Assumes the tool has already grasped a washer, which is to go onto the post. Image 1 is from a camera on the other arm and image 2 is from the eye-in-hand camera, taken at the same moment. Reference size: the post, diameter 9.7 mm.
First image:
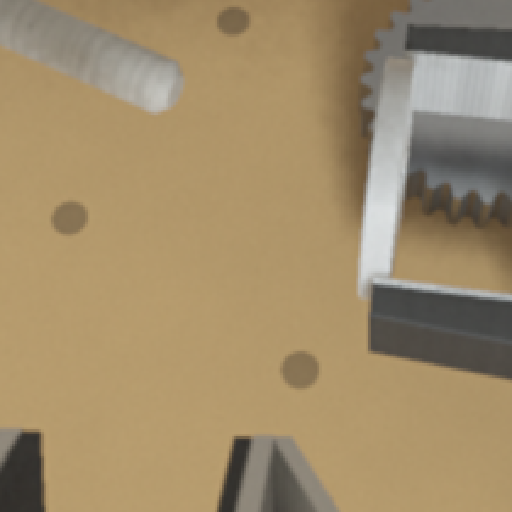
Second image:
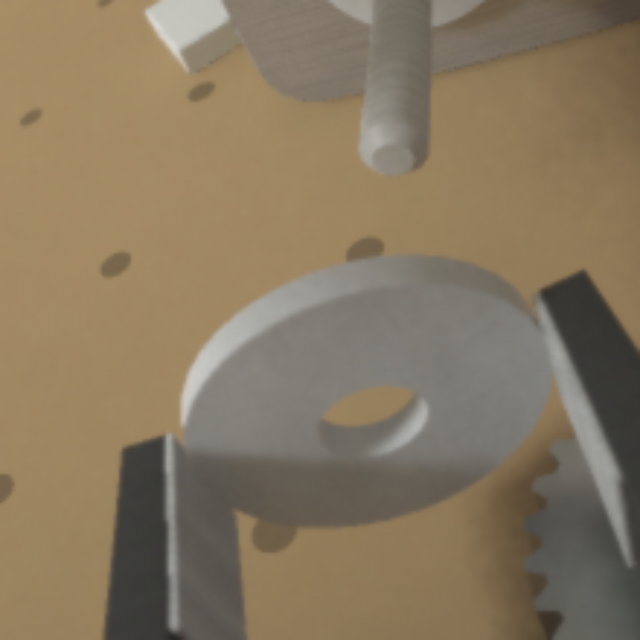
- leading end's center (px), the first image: [374, 178]
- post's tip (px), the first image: [175, 91]
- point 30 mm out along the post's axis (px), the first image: [335, 161]
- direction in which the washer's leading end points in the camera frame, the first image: [-0.99, -0.12, 0.09]
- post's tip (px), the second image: [393, 159]
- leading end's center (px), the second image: [365, 391]
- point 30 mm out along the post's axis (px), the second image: [374, 342]
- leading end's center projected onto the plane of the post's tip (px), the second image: [390, 157]
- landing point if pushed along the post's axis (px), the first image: [174, 90]

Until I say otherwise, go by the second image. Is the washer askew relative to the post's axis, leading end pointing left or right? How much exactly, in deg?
left, 16.2 degrees

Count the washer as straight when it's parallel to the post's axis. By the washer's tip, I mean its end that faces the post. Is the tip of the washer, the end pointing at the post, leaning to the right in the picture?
No

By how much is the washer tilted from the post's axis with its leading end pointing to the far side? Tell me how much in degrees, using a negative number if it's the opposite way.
8.1

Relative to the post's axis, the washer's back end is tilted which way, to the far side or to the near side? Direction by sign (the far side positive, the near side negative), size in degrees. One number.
-8.1

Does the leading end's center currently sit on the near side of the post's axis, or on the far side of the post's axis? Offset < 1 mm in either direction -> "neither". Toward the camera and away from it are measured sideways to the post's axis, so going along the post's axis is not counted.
neither

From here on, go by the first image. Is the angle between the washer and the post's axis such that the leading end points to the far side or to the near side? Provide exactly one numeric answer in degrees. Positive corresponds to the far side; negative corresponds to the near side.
-6.1
